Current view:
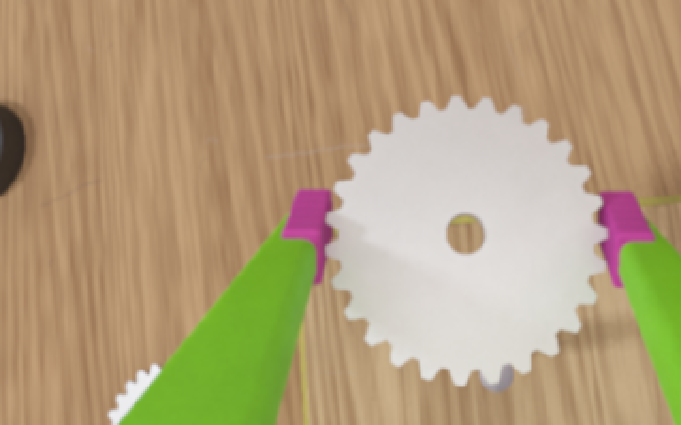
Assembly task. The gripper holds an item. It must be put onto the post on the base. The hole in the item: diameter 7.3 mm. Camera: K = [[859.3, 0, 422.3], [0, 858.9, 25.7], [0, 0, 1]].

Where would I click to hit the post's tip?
(496, 373)
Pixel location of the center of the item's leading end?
(464, 236)
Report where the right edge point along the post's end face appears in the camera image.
(513, 373)
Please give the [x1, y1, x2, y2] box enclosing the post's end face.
[479, 355, 513, 392]
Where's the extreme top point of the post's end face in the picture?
(496, 355)
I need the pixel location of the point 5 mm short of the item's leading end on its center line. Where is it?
(465, 234)
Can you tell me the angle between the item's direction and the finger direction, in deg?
32
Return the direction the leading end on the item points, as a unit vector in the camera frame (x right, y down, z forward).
[0.02, 0.28, 0.96]
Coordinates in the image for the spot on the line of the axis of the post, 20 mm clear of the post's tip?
(504, 385)
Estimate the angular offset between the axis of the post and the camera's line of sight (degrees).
6
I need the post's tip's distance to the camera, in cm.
18.0 cm
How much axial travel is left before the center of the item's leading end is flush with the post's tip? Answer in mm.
Unclear from nearly end-on: about 8 to 27 mm. A look from the side would settle it.
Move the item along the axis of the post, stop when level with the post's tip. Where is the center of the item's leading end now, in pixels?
(462, 239)
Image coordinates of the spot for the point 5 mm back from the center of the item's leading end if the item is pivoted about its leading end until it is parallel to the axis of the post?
(465, 234)
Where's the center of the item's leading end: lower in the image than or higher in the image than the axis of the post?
higher
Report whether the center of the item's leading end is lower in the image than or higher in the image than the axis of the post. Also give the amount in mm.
25 mm higher
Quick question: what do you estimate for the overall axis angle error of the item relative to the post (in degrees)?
0
